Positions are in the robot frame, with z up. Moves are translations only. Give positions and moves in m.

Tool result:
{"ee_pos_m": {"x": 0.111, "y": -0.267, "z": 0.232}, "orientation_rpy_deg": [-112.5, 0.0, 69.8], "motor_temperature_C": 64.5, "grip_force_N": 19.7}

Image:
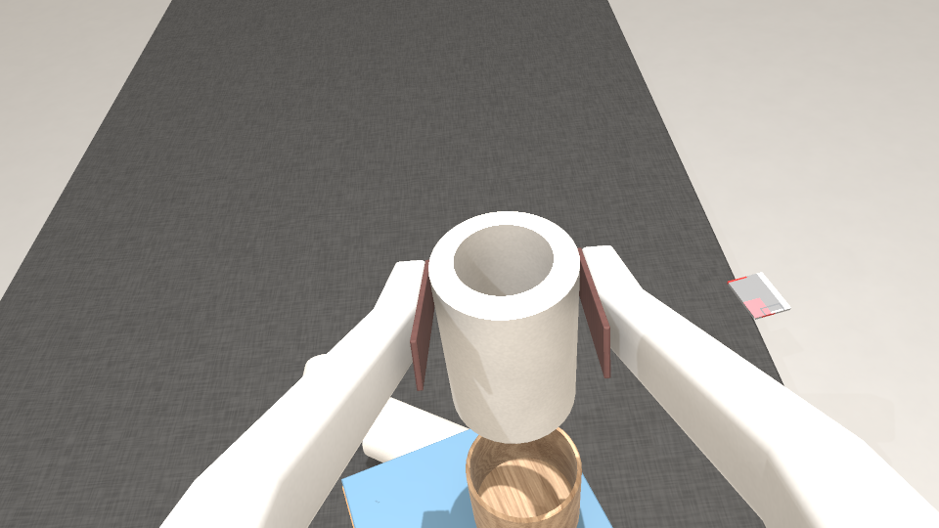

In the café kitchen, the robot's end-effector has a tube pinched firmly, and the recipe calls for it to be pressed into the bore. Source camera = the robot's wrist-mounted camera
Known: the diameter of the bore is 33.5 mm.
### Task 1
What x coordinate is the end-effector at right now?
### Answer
0.111 m
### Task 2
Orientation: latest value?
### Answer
[-112.5, 0.0, 69.8]
